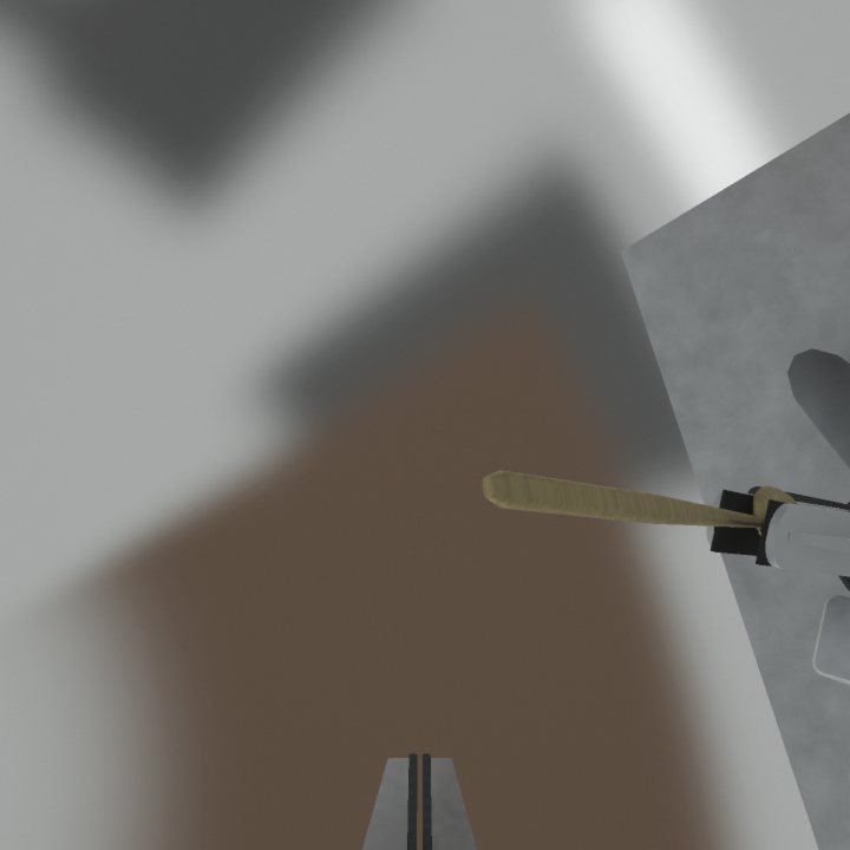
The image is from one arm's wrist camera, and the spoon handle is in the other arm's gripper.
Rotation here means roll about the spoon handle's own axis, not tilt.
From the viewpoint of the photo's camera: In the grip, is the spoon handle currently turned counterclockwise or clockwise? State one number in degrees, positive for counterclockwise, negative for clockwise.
31
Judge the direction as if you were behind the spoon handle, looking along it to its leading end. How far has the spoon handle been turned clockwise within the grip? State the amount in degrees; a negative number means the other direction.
31
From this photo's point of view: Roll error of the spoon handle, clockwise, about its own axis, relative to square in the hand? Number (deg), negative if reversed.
-31
